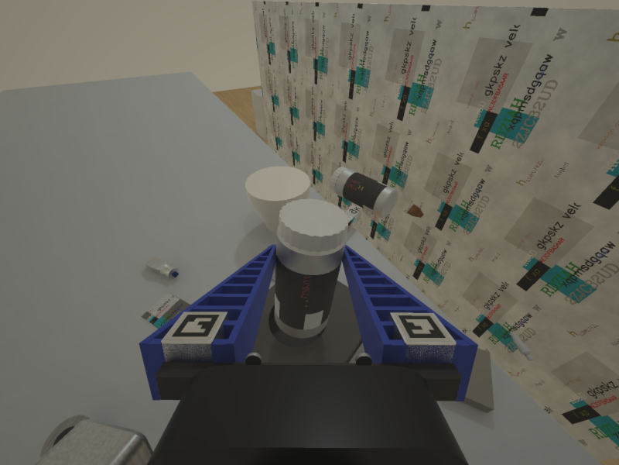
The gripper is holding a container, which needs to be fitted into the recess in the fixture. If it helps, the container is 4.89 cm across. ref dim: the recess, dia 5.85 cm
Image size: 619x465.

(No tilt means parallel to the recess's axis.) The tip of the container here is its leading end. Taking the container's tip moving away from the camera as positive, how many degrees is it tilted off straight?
-7°
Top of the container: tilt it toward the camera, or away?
Toward
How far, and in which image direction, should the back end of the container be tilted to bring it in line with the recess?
6° to the left
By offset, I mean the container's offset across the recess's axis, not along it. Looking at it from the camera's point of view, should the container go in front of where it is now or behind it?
behind
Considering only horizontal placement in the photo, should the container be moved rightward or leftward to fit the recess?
It should be moved leftward.
